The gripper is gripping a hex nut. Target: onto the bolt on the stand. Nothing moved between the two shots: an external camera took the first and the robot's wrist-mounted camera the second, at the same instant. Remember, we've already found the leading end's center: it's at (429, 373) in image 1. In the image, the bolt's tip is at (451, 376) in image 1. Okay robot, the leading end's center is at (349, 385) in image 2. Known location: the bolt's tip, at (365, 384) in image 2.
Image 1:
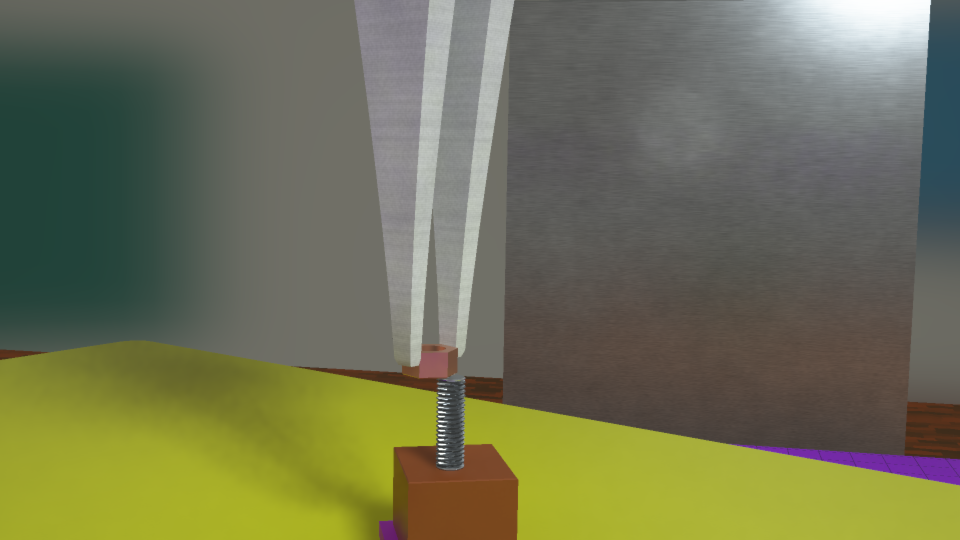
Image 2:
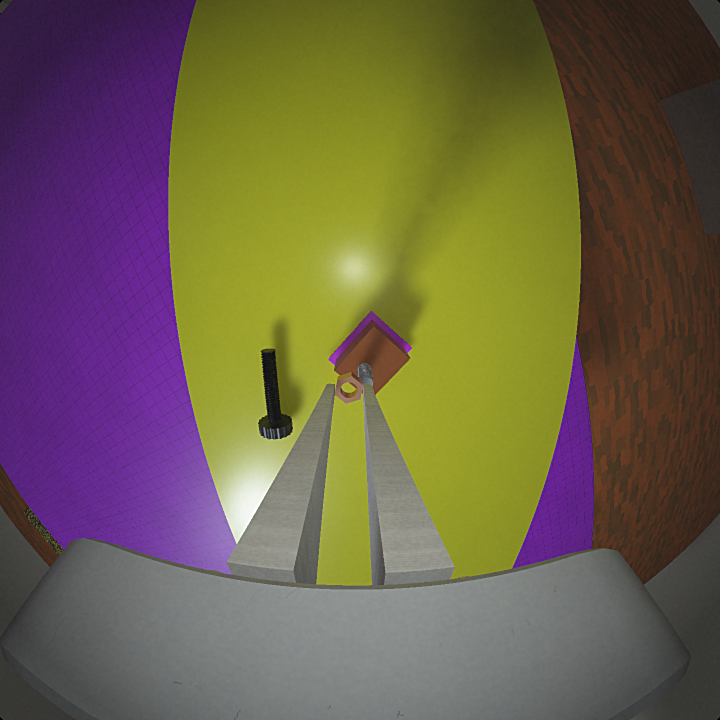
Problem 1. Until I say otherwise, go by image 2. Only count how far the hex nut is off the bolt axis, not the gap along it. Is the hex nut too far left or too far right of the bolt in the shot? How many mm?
Left, 8.6 mm
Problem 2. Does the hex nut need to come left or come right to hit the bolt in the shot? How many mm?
Right, 8.6 mm
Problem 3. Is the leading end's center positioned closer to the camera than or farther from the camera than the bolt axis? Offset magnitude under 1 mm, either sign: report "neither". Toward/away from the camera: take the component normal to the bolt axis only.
neither
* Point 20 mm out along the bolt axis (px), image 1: (452, 303)
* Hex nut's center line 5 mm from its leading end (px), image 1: (430, 355)
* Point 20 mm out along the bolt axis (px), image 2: (367, 399)
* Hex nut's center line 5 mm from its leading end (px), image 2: (348, 388)
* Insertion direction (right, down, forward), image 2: [-0.02, -0.29, 0.96]
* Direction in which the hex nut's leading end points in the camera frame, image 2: [-0.02, -0.29, 0.96]
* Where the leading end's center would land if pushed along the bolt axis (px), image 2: (349, 383)
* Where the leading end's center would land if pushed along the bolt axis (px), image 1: (429, 381)
